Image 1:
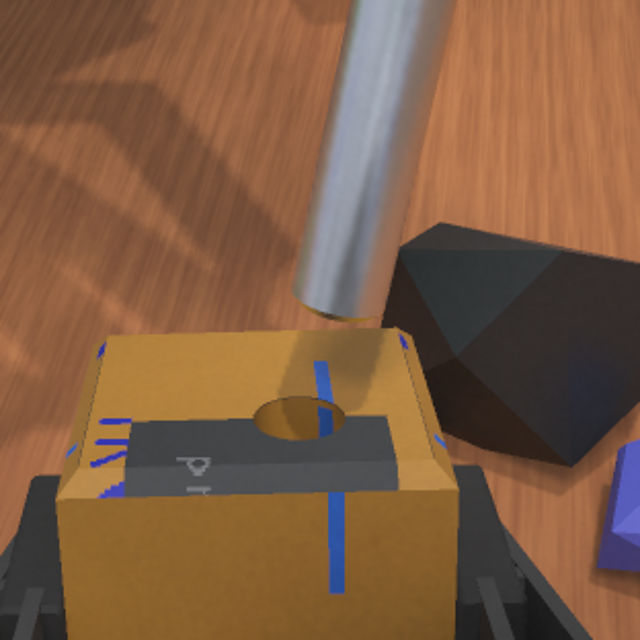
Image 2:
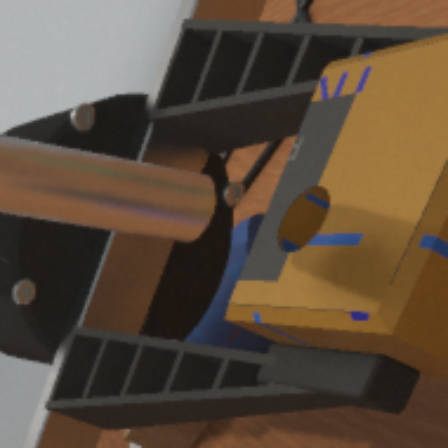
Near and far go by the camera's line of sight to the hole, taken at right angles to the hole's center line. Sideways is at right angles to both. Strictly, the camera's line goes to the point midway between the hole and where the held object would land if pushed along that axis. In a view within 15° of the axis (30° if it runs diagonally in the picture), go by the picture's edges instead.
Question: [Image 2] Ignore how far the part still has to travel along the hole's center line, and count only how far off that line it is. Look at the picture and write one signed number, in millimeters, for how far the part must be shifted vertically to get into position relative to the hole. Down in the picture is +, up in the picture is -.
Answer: -5 mm

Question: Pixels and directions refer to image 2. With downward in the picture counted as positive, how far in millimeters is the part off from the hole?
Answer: +5 mm

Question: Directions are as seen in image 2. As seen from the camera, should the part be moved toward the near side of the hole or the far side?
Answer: near

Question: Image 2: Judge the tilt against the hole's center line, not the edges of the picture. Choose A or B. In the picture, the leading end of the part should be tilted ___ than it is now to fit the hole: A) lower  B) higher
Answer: A

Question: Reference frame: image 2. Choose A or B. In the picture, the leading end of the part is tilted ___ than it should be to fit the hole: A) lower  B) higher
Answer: B

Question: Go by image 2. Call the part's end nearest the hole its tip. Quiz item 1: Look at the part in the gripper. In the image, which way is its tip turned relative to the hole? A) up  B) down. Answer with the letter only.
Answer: A
